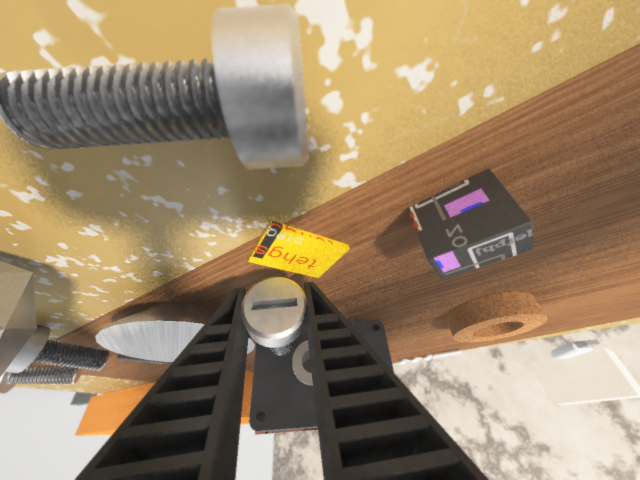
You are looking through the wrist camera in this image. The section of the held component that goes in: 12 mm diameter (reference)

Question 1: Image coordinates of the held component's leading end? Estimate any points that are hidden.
(281,343)
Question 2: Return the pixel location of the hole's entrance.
(312,360)
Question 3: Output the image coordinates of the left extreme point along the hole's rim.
(301,360)
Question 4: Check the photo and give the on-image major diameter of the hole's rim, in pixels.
24
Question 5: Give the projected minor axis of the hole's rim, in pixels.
22
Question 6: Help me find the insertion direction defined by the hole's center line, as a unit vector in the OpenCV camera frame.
[-0.07, 0.62, 0.78]
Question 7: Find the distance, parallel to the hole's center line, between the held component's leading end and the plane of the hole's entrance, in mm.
Unclear from nearly end-on: probably 12 to 29 mm. A side view would settle it.
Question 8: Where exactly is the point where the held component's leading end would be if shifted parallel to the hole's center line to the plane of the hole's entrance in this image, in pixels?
(283,355)
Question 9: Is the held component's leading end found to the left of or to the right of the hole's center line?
left
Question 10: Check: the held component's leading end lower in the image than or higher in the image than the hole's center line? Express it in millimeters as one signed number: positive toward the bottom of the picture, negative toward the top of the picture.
-2.6
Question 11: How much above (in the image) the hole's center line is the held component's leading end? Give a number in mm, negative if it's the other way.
2.6
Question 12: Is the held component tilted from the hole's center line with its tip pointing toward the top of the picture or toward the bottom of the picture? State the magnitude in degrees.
0°
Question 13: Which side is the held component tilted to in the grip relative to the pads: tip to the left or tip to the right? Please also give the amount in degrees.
0°
